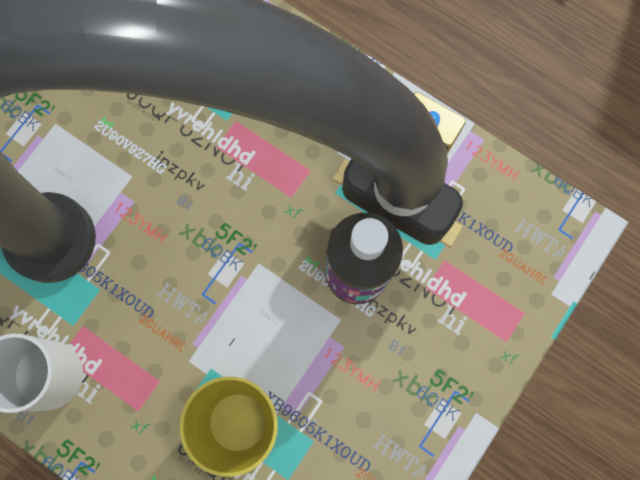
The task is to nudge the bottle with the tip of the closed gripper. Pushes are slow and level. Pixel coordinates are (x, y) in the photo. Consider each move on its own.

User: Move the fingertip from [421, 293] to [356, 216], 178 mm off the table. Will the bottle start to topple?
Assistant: Yes.

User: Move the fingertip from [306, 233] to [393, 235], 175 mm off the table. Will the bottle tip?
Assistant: Yes
